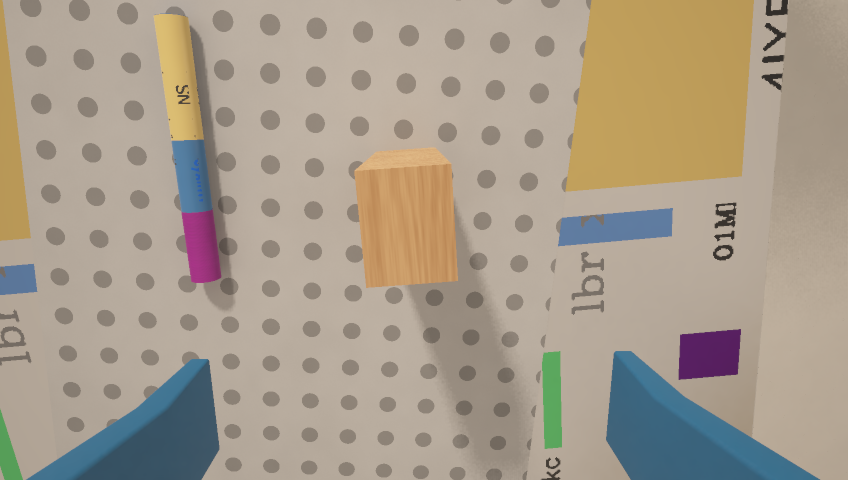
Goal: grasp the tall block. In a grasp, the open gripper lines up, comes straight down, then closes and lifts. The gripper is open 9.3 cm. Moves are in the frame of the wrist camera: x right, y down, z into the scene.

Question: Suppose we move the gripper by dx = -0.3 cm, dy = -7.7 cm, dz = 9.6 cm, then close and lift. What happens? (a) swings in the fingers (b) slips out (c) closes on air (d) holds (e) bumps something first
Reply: d

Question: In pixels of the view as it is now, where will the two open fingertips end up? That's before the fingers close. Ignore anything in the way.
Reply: (303, 150) and (519, 148)

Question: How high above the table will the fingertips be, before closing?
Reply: 6.6 cm
